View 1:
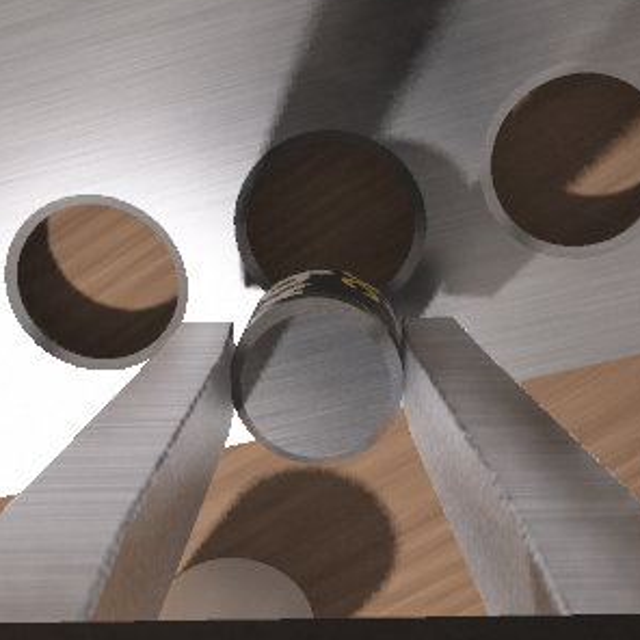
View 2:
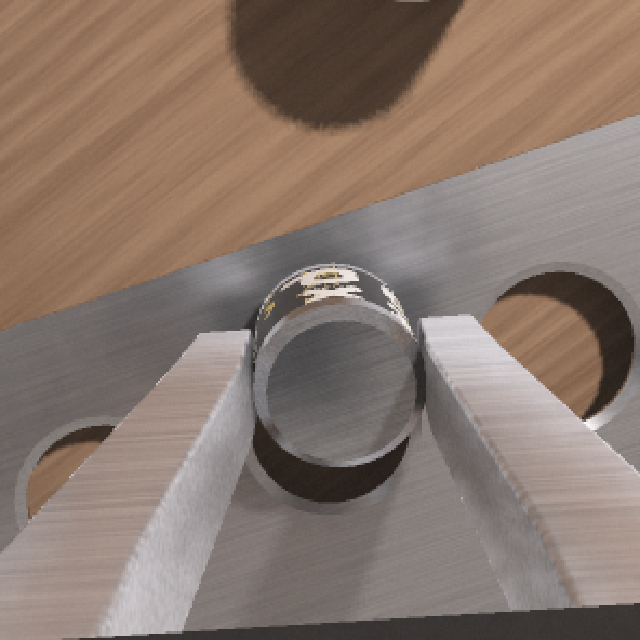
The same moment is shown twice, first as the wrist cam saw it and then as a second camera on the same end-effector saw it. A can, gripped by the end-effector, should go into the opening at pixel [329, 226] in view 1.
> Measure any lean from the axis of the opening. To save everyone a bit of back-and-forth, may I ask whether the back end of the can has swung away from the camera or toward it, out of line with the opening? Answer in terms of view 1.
Toward

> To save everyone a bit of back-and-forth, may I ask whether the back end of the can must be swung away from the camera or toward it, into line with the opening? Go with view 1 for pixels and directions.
Away

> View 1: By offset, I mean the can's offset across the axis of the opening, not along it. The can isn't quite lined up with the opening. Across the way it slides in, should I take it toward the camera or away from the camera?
toward
